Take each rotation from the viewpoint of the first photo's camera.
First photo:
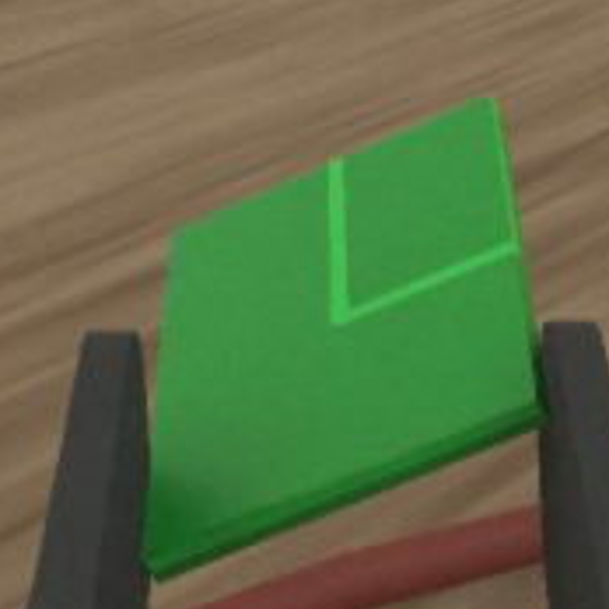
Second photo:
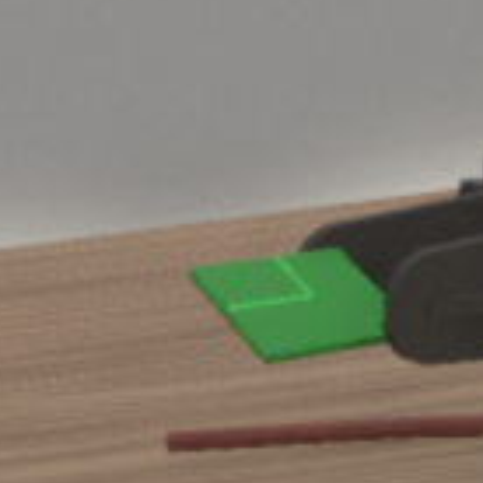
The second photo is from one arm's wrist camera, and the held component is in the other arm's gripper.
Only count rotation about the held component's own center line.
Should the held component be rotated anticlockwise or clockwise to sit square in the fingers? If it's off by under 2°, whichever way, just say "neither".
clockwise

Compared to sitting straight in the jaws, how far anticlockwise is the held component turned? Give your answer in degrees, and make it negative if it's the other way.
25.2
